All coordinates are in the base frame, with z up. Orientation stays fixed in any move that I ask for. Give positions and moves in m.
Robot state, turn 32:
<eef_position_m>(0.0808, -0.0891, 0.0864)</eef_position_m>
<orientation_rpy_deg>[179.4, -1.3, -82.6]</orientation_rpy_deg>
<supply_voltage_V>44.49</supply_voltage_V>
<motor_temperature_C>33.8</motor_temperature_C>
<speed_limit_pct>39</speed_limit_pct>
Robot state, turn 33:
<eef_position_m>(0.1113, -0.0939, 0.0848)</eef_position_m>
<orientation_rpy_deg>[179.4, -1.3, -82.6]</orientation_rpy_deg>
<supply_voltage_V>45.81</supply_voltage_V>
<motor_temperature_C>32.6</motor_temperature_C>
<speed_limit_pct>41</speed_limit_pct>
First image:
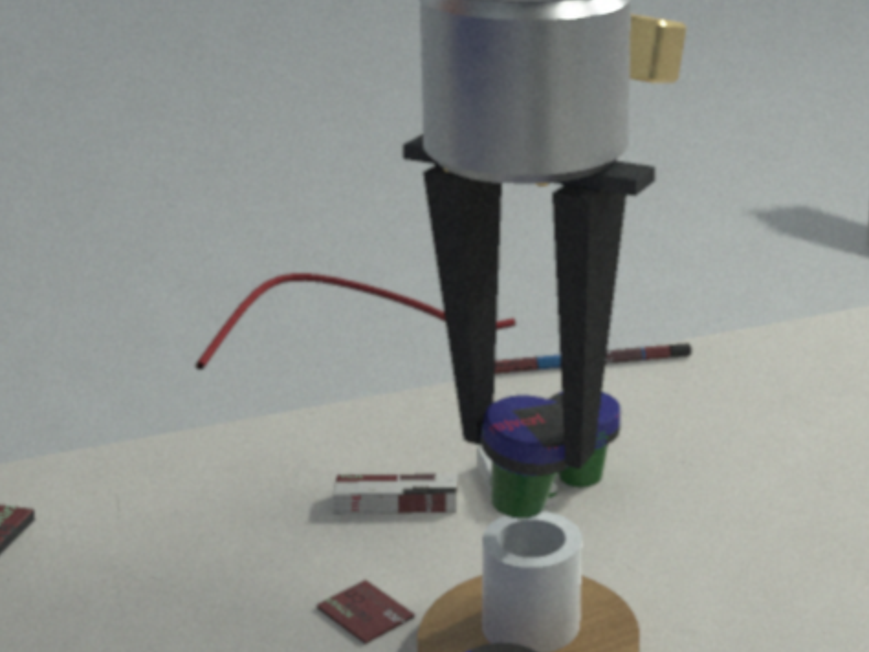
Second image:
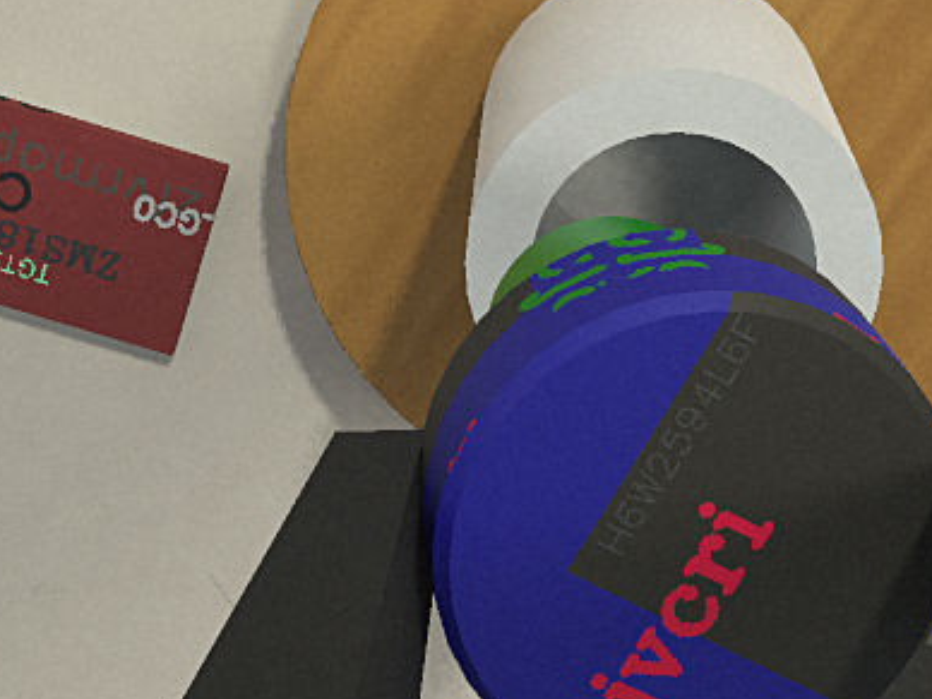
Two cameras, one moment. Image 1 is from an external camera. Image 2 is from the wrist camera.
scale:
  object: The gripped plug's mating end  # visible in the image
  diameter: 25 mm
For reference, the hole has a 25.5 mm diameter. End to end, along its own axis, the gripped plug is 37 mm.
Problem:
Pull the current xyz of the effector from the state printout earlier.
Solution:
(0.1113, -0.0939, 0.0848)
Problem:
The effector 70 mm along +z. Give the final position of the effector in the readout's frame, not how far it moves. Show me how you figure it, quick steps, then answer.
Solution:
Now at (0.1113, -0.0939, 0.0848)
Move by (0.0000, 0.0000, 0.0700)
x: 0.1113 + 0.0000 = 0.1113
y: -0.0939 + 0.0000 = -0.0939
z: 0.0848 + 0.0700 = 0.1548
Final answer: (0.1113, -0.0939, 0.1548)
